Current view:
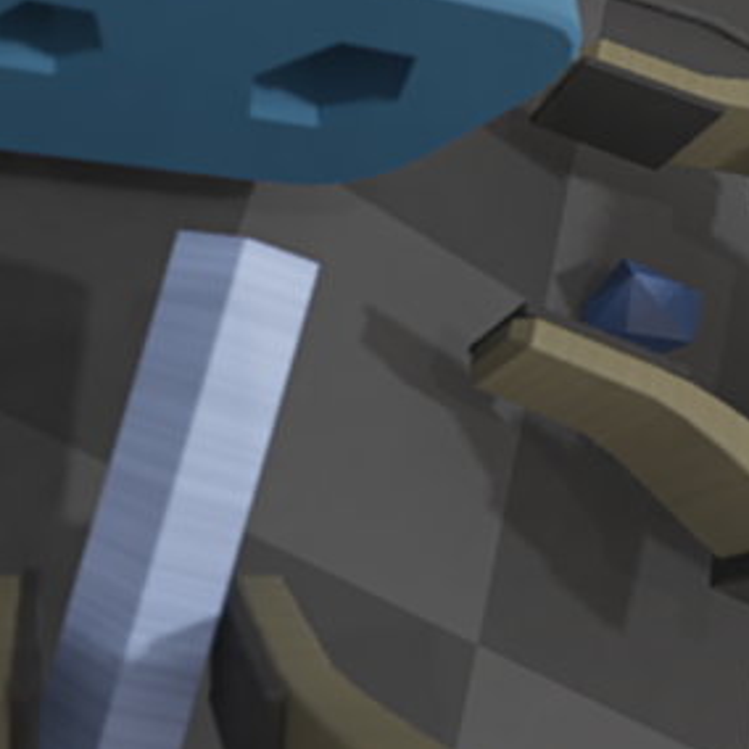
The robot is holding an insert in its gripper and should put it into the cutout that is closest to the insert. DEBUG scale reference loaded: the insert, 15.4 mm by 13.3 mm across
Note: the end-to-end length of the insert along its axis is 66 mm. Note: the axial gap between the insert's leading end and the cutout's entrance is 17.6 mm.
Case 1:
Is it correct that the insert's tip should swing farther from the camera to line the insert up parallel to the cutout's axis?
Yes
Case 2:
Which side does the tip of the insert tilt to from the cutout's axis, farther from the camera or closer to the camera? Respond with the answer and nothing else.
Closer
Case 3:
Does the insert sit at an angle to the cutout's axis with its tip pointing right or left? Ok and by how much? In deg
20° right
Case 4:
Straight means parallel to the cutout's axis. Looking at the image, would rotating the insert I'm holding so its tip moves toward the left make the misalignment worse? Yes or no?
No
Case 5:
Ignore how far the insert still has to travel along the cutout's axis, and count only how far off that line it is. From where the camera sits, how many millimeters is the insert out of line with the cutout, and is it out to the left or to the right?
9 mm, to the left
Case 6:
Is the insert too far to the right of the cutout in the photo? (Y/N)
N
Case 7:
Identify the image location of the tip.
(247, 255)
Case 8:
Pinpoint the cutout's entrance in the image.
(328, 88)
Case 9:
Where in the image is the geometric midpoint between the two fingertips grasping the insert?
(125, 635)
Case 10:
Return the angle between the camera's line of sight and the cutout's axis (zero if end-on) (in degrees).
63
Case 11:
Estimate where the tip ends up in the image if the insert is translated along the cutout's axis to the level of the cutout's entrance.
(234, 93)
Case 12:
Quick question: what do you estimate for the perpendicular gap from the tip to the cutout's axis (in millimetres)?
10
